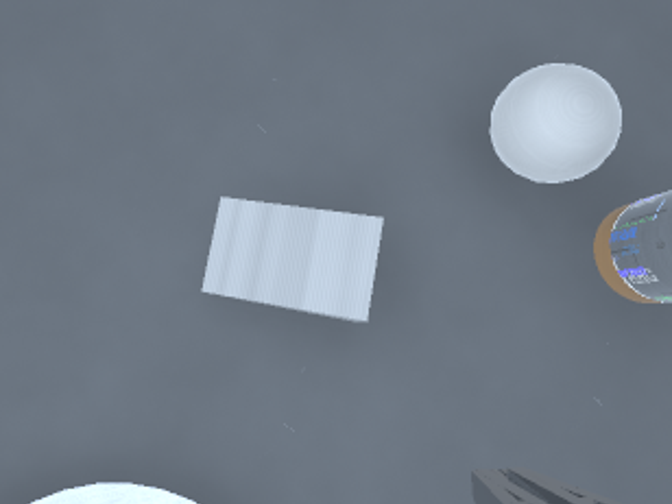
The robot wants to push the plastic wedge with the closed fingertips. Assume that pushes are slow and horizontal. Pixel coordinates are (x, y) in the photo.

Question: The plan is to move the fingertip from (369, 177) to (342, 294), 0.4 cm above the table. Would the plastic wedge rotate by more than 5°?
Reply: Yes.
